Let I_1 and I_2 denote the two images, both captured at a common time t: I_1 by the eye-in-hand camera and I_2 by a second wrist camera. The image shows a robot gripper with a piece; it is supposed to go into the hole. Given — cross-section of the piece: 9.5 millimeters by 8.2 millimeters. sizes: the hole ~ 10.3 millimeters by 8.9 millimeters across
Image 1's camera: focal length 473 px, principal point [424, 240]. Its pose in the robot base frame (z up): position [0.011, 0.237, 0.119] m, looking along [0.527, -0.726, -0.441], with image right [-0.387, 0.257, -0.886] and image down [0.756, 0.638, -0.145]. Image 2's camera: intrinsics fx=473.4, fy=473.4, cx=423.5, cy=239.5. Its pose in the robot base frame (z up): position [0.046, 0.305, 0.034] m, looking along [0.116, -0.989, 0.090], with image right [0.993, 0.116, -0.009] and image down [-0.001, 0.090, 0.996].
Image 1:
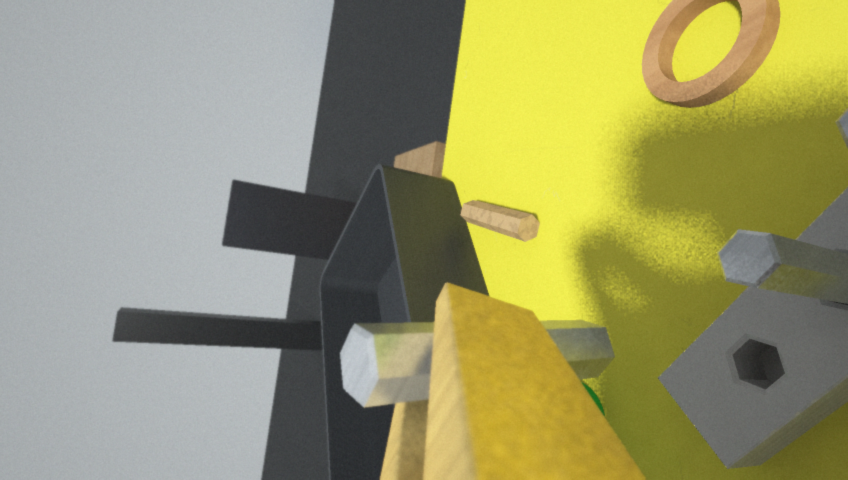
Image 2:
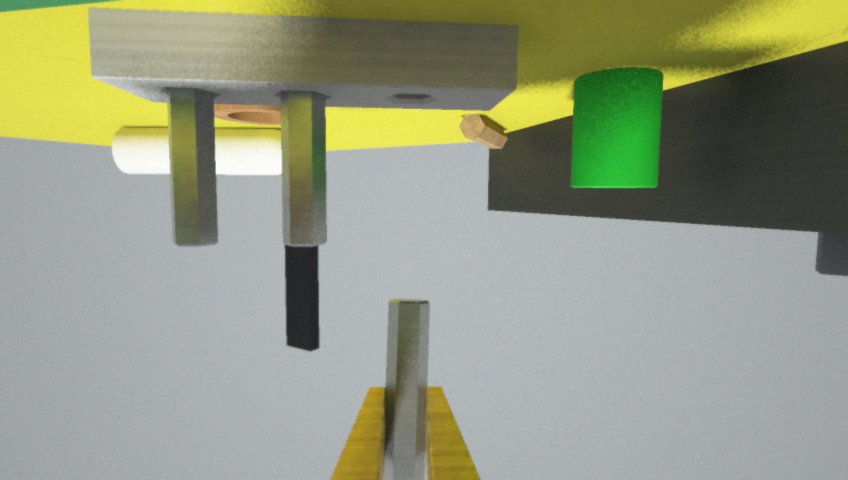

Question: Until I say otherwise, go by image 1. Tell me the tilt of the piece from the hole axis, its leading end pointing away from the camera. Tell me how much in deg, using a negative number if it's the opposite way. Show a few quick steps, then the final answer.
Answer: If it were straight, the piece would be seen about 43° from end-on
It's seen about 37° from end-on
Its tail end leans 43 - 37 = 6° towards the camera, so its leading end points away from the camera
Final answer: 6
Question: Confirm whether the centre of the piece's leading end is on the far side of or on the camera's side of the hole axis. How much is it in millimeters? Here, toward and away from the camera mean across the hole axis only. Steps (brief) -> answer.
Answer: Image 1: leading end at [591, 347], hole at [754, 363]
Image 2: leading end at [409, 299], hole at [411, 99]
Let g be the gap along the axis, d the offset away from image 1's camera, and s the offset downward in image 1
s ≈ -1.2 mm
In image 1 it looks 22.0 mm out along the axis: 0.47 g + 0.88 d + 0.01 s = 22.0
In image 2 it looks 44.1 mm out along the axis: 0.98 g + 0.14 d - 0.14 s = 44.1
Solving: g = 44.7 mm, d = 1.2 mm
Final answer: 1.2 mm to the far side
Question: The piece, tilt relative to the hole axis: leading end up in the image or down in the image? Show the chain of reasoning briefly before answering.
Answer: Leading end at [591, 347]
30 mm back along its center line: [446, 357]
If it were straight, that would be at [432, 337]
The difference has a component of 19.0 px down in the image
At about 7.69 px/mm, that's 19.0 / 7.69 = 2.5 mm
Its tail end leans asin(2.5 / 30) = 5° that way, so its leading end points up in the image
Final answer: up
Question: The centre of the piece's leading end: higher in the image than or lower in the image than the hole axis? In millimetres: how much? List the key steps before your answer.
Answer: Leading end at [591, 347], hole at [754, 363]
Gap along the axis ≈ 44.7 mm
Pushed straight in, it lands at [749, 357]
Its miss has a component of 5.8 px up in the image
Scale that way ≈ 5.03 px/mm
Offset = 5.8 / 5.03 = 1.2 mm
Final answer: 1.2 mm higher
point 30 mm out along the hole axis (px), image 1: [656, 358]
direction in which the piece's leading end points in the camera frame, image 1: [0.82, 0.08, 0.56]
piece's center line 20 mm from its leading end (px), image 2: [406, 388]
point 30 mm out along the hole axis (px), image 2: [410, 236]
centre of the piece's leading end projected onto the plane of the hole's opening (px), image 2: [410, 100]
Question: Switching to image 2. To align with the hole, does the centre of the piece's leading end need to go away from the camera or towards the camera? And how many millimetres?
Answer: 1.5 mm towards
